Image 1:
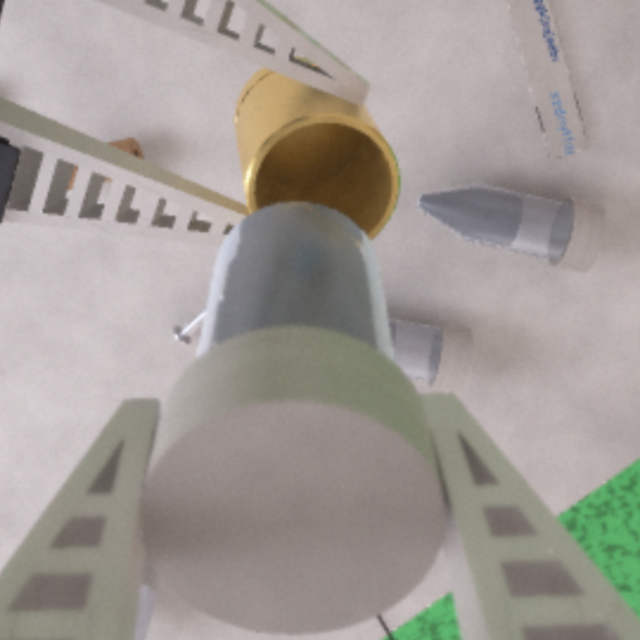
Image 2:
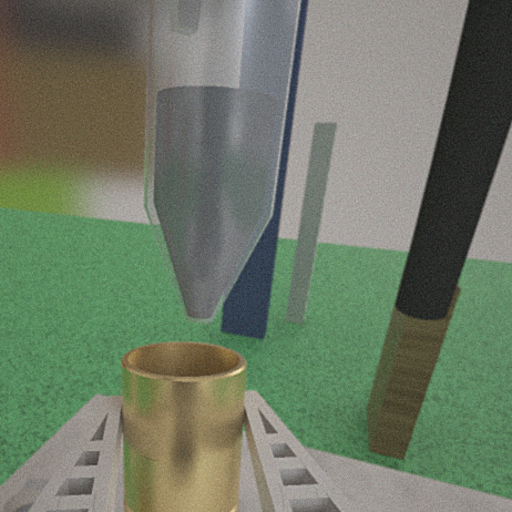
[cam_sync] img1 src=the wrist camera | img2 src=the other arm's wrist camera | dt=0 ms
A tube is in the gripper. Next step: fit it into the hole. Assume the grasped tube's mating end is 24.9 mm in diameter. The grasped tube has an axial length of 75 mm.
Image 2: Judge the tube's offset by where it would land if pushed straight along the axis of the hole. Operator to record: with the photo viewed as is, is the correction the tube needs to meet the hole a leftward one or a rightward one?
Leftward

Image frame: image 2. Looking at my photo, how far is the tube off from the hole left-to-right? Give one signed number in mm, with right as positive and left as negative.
+3 mm

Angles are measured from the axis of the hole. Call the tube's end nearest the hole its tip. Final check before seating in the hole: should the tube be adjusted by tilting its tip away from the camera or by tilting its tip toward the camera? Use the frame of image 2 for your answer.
It should be adjusted by tilting its tip 7° toward the camera.

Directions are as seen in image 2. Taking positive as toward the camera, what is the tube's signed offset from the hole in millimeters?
+5 mm

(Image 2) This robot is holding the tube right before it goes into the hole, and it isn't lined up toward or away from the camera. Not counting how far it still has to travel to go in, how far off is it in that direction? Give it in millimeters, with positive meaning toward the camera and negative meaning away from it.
+5 mm

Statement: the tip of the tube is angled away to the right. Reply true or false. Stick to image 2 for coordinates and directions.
false
